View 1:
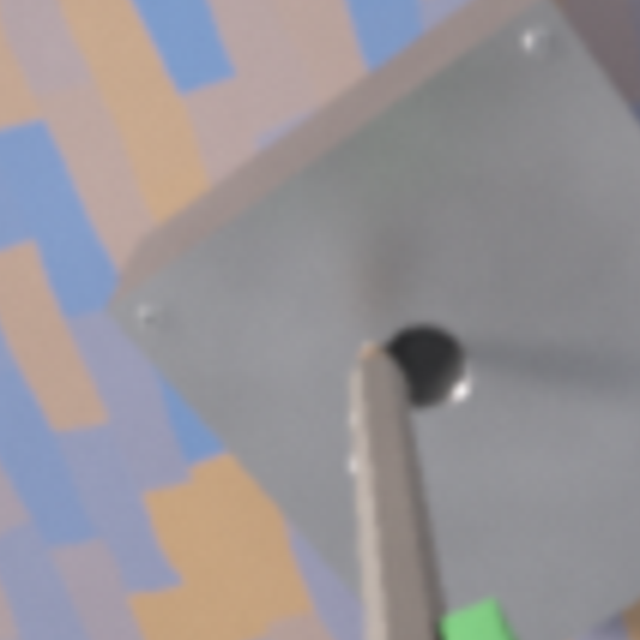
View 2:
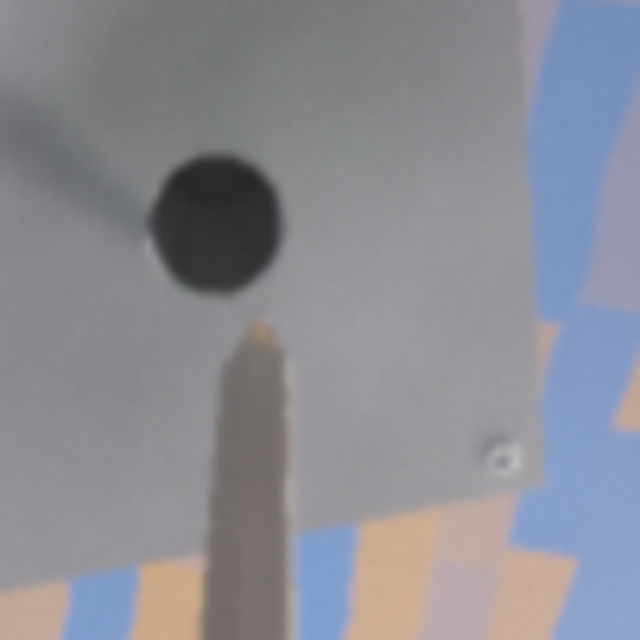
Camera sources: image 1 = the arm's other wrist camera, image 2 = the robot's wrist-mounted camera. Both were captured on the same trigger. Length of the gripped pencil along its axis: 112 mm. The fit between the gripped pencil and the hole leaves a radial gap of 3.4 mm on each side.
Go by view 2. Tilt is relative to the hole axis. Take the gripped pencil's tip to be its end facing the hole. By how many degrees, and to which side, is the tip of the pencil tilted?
2.7° to the right

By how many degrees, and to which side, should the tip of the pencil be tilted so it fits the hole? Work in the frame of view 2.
2.7° to the left

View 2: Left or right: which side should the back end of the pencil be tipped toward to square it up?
Right

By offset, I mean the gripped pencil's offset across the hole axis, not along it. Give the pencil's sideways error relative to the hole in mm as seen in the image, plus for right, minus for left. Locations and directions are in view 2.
+5 mm

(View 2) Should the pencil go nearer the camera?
Yes

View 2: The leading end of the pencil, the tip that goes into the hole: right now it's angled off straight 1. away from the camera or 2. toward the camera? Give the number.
2

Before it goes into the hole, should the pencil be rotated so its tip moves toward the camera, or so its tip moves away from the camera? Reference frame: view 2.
It should be rotated so its tip moves away from the camera.

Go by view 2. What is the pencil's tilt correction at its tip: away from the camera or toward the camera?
The tip needs 1.7° away from the camera.
